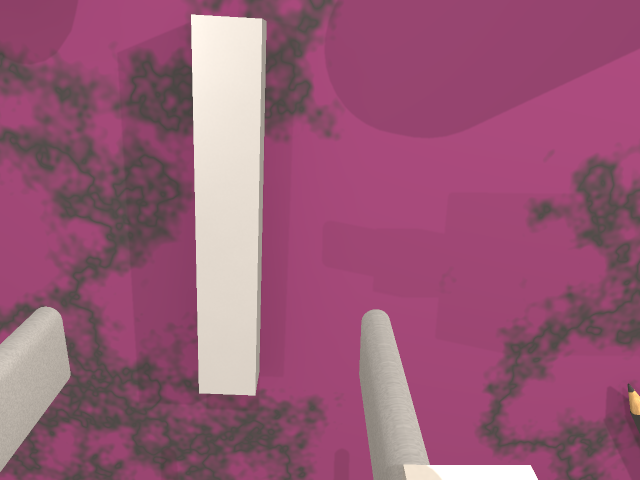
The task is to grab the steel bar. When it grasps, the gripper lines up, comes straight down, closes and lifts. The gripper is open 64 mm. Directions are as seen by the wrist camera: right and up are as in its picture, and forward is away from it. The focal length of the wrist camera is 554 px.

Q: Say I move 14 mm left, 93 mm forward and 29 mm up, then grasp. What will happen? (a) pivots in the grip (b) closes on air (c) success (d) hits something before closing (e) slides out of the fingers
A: c

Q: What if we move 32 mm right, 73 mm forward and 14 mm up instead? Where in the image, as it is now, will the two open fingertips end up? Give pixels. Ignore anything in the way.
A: [254, 265] and [435, 266]

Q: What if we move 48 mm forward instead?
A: [140, 313] and [348, 315]
